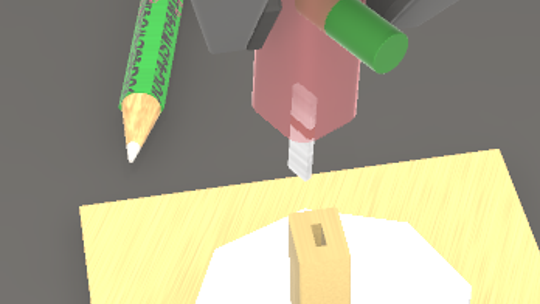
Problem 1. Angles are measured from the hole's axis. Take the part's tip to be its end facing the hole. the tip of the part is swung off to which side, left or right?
left
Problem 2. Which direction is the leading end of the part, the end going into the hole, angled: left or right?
left
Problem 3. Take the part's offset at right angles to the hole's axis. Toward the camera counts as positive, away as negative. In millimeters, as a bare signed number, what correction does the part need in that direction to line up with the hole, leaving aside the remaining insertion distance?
7.8
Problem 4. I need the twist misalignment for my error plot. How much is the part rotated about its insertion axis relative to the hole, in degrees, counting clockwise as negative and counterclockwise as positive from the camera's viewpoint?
30°
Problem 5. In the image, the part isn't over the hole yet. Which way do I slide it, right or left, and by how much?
Right, 2.7 mm
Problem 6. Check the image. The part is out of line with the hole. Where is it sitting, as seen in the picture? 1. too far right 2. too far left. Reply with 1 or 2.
2
